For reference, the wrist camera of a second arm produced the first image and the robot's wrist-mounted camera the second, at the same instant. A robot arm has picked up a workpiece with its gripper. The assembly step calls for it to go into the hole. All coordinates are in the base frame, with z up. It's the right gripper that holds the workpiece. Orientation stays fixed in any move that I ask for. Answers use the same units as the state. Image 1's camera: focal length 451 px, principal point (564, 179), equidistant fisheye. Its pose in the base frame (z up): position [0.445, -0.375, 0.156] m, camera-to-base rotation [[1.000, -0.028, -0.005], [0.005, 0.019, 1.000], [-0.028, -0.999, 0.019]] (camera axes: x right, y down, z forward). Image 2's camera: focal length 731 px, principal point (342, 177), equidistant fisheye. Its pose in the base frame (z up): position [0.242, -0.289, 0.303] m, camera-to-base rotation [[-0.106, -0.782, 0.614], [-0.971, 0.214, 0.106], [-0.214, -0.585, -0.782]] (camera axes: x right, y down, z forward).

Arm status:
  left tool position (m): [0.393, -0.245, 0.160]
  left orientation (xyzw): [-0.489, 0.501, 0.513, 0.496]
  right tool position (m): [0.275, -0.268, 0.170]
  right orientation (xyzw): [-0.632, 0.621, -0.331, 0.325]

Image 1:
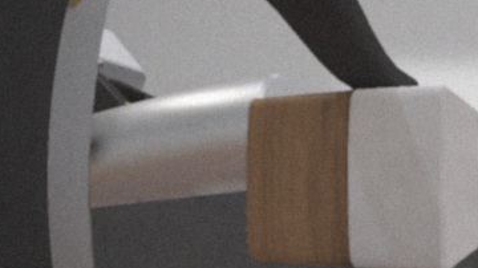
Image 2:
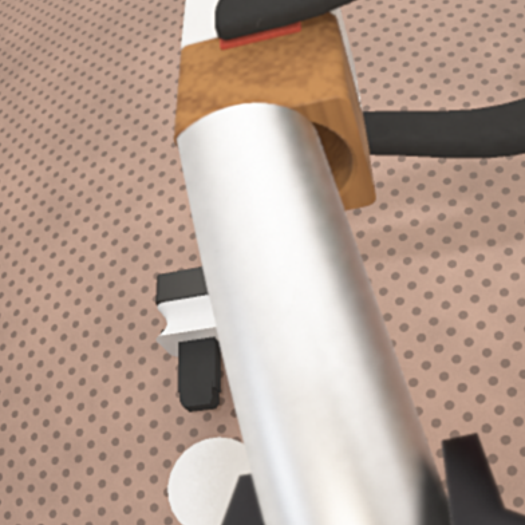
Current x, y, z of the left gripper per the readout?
[0.393, -0.245, 0.160]
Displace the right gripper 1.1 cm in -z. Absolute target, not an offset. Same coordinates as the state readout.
[0.275, -0.268, 0.159]
